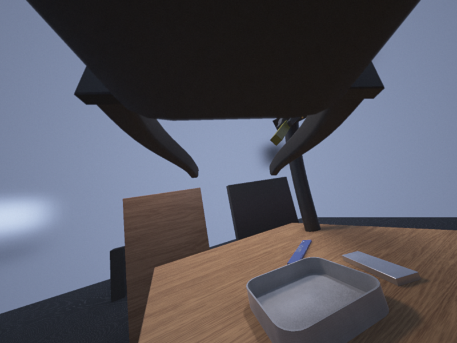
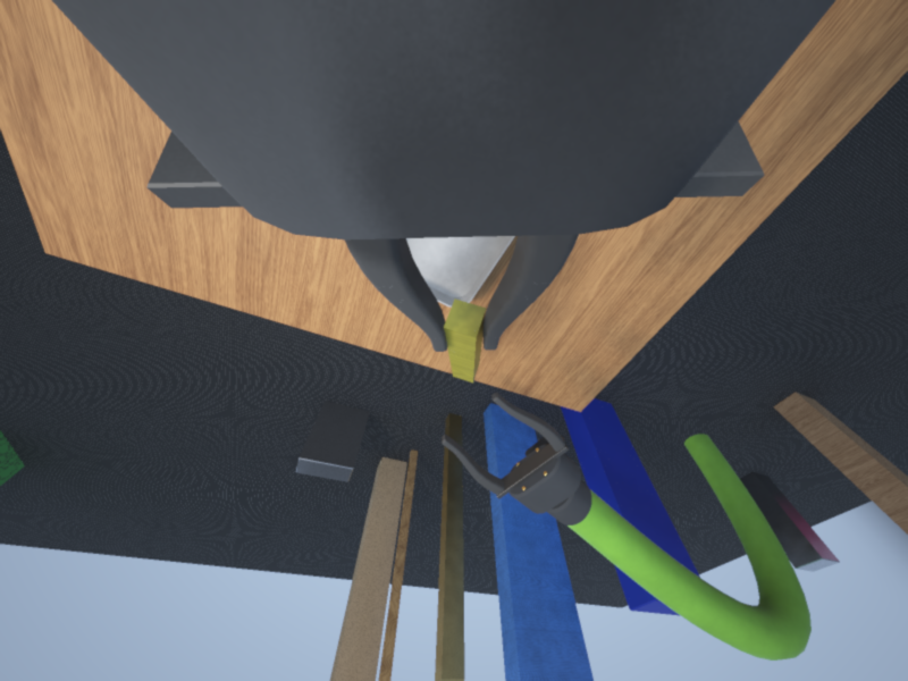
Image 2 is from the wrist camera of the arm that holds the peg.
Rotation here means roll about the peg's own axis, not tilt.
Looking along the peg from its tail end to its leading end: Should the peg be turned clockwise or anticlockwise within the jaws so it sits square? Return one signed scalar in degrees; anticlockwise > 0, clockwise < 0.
19.9
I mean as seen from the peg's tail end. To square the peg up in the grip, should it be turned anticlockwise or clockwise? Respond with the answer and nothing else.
anticlockwise
